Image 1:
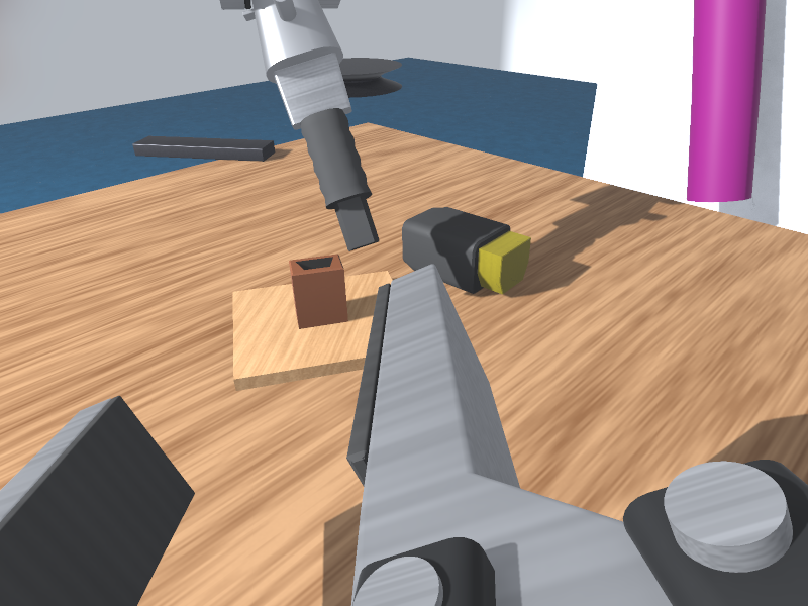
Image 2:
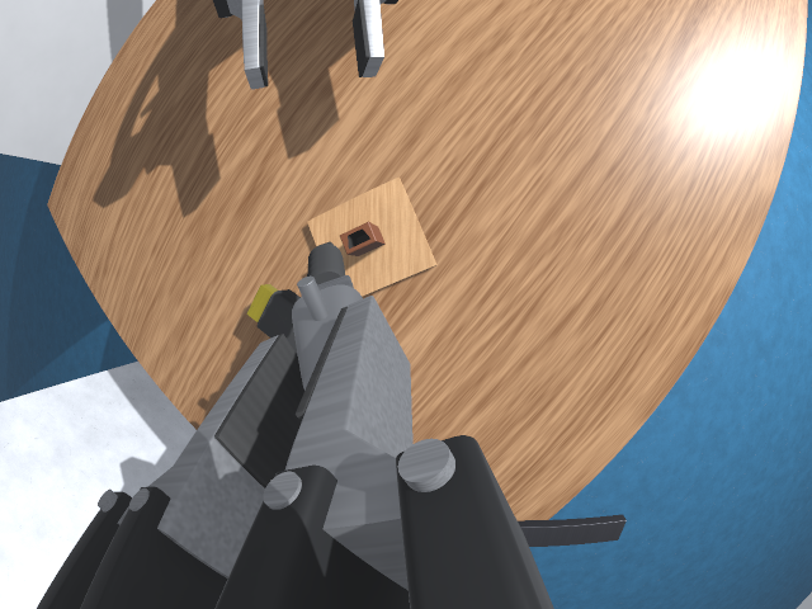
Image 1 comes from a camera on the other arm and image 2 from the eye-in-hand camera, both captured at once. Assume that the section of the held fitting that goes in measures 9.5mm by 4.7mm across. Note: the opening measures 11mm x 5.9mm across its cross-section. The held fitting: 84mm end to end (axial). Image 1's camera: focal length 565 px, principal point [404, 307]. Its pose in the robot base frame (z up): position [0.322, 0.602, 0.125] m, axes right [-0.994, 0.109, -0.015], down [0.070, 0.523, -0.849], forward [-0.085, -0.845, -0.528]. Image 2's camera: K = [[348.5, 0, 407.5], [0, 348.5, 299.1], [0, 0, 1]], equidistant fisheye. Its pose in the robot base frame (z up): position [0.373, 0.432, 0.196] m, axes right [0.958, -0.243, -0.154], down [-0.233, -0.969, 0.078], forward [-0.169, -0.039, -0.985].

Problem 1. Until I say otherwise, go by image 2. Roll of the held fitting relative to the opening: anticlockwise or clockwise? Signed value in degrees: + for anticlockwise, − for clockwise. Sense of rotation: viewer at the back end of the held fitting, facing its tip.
-8
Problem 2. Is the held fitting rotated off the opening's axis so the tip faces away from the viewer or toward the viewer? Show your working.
Tip at [325, 248]
50 mm back along its center line: [328, 307]
If it were straight, that would be at [263, 238]
The difference has a component of 65.6 px toward the viewer
At about 2.91 px/mm, that's 65.6 / 2.91 = 22.5 mm
Its back end leans asin(22.5 / 50) = 27° that way, so its tip points away from the viewer
Answer: Away
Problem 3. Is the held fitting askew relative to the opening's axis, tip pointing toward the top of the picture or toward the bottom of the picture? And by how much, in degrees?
19° up
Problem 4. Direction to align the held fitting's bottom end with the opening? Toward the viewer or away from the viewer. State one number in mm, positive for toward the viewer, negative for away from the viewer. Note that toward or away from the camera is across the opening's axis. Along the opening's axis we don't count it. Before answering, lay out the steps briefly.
Image 2: tip at [325, 248], opening at [357, 238]
Image 1: tip at [363, 246], opening at [315, 263]
Let g be the gap along the axis, d the offset away from image 2's camera, and s the offset downward in image 2
s ≈ 7.3 mm
In image 2 it looks 12.0 mm out along the axis: 0.31 g + 0.95 d - 0.07 s = 12.0
In image 1 it looks 3.6 mm out along the axis: 0.89 g - 0.24 d + 0.38 s = 3.6
Solving: g = 4.1 mm, d = 11.8 mm
Answer: 11.8
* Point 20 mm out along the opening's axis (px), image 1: [308, 196]
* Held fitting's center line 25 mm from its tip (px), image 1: [336, 161]
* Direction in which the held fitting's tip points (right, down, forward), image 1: [0.31, 0.95, 0.03]
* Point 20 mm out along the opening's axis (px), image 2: [341, 233]
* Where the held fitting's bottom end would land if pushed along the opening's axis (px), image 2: [328, 248]
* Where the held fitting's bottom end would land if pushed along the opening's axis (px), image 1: [364, 259]
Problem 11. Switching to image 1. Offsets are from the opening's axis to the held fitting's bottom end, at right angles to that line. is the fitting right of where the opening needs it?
yes
